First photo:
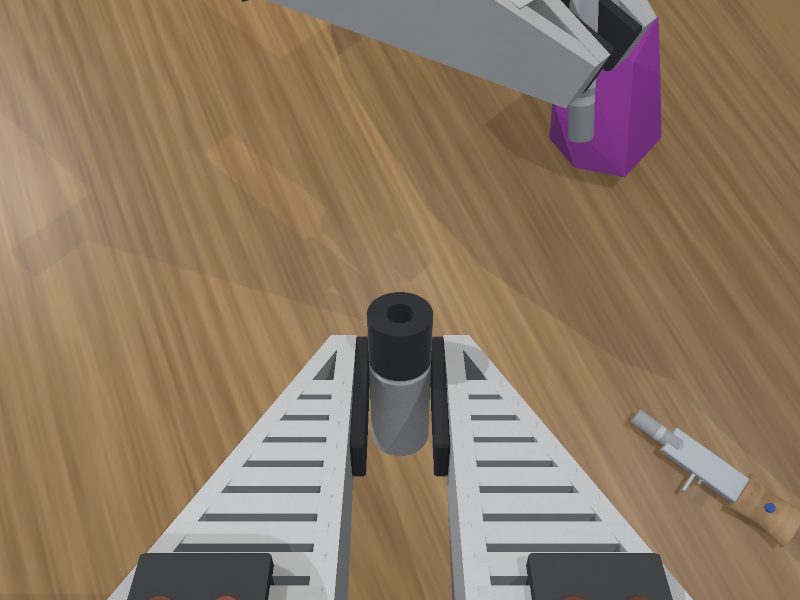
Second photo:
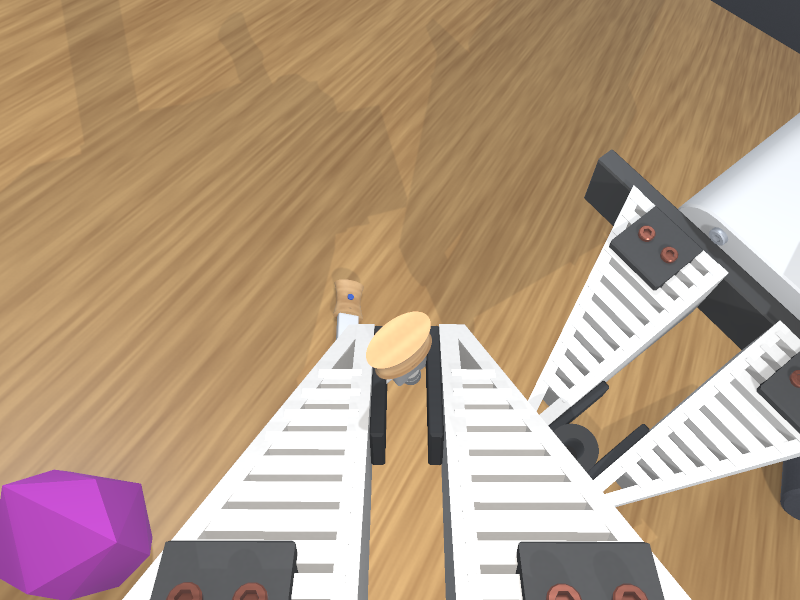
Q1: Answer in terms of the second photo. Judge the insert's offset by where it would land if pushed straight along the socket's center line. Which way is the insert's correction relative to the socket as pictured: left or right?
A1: Right
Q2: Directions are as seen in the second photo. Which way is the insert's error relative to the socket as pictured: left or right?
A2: Left
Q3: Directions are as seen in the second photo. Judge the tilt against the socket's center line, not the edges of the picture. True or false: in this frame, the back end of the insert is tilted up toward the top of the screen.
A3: False
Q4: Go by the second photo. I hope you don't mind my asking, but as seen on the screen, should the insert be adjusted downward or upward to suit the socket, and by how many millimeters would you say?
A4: Downward, 12 mm
